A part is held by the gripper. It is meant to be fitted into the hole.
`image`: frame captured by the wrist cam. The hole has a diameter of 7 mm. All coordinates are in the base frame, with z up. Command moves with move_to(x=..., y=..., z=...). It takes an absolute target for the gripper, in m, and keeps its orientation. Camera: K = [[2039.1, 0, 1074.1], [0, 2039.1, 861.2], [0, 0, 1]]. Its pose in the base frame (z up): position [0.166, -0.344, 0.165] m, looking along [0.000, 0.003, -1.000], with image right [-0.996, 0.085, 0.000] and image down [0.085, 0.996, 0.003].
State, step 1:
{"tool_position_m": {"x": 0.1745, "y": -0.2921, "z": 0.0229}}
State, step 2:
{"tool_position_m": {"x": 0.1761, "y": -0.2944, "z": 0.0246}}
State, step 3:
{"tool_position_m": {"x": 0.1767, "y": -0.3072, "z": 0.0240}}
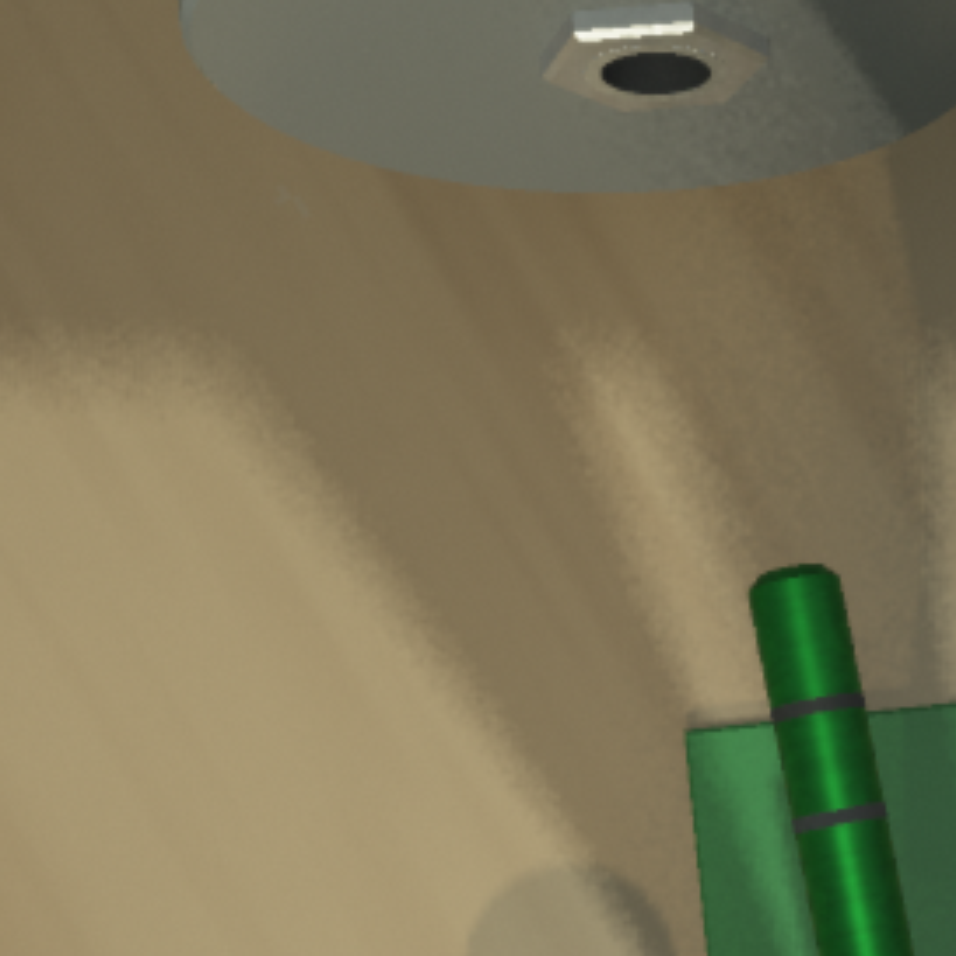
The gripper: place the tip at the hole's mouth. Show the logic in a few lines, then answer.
Now at {"x": 0.1767, "y": -0.3072, "z": 0.0240}
Move by {"x": 0.0048, "y": -0.0309, "z": 0.0082}
x: 0.1767 + 0.0048 = 0.1815
y: -0.3072 - 0.0309 = -0.3381
z: 0.0240 + 0.0082 = 0.0322
Final answer: move_to(x=0.1815, y=-0.3381, z=0.0322)

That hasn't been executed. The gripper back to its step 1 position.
move_to(x=0.1745, y=-0.2921, z=0.0229)

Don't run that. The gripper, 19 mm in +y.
move_to(x=0.1767, y=-0.2882, z=0.0240)
